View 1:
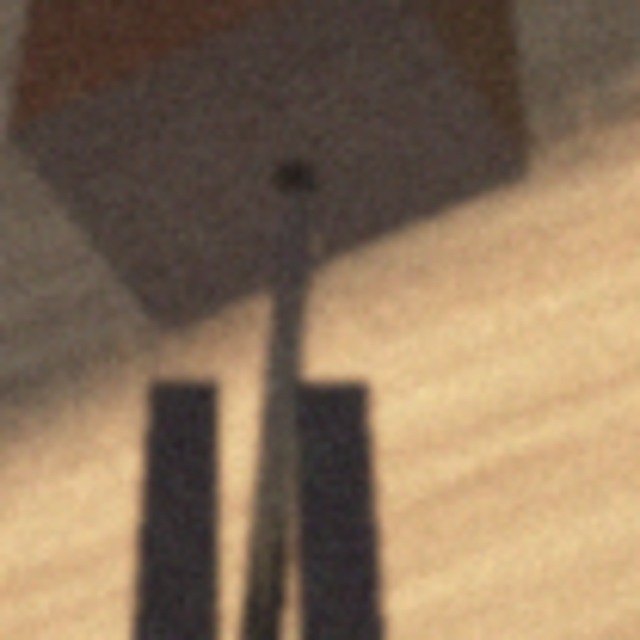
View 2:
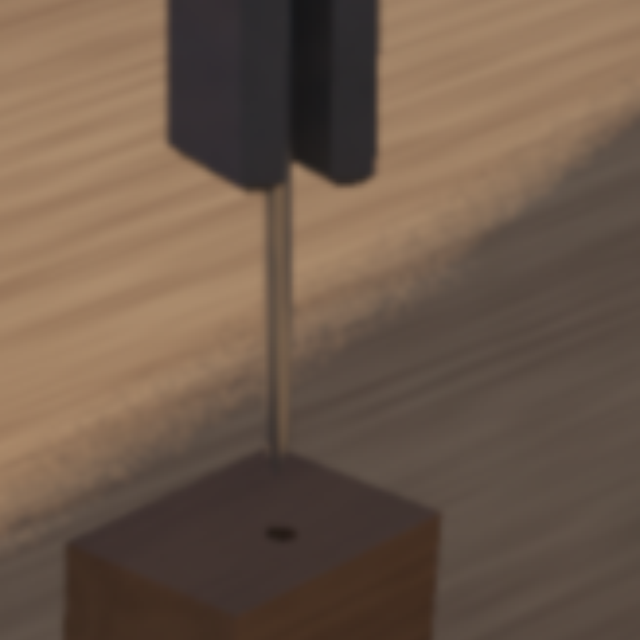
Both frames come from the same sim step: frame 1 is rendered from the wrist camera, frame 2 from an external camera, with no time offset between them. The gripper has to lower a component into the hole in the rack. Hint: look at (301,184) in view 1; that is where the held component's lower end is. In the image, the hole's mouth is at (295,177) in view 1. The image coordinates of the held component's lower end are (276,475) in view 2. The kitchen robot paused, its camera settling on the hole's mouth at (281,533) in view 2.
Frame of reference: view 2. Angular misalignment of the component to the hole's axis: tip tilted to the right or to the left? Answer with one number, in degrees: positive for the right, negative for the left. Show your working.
Tip at (276,475)
20 mm back along its center line: (277,236)
If it were straight, that would be at (289,235)
The difference has a component of 12.0 px to the left
At about 13.19 px/mm, that's 12.0 / 13.19 = 0.9 mm
Its tail end leans asin(0.9 / 20) = 3° that way, so its tip points to the right
Final answer: 3

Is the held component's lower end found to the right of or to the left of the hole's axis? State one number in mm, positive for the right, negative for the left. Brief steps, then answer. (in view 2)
Tip at (276,475), hole at (281,533)
Gap along the axis ≈ 3.8 mm
Pushed straight in, it lands at (274,519)
Its miss has a component of 7.9 px to the left
Scale that way ≈ 12.69 px/mm
Offset = 7.9 / 12.69 = 0.6 mm
Final answer: -0.6

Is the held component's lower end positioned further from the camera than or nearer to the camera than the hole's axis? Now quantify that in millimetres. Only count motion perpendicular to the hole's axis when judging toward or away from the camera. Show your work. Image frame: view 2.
View 2: tip at (276,475), hole at (281,533)
View 1: tip at (301,184), hole at (295,177)
Let g be the gap along the axis, d the offset away from view 2's camera, and s the offset to the right in view 2
s ≈ -0.6 mm
In view 2 it looks 4.5 mm out along the axis: 0.9 g + 0.44 d = 4.5
In view 1 it looks 0.4 mm out along the axis: 0.63 g - 0.72 d + 0.27 s = 0.4
Solving: g = 3.8 mm, d = 2.5 mm
Final answer: Further, 2.5 mm

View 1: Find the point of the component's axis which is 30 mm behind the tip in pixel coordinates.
(265,595)

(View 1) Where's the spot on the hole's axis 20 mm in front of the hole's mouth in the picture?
(291,426)

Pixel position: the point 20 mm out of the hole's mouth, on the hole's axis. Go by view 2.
(294,295)

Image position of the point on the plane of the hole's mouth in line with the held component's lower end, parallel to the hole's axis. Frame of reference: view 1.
(301,142)
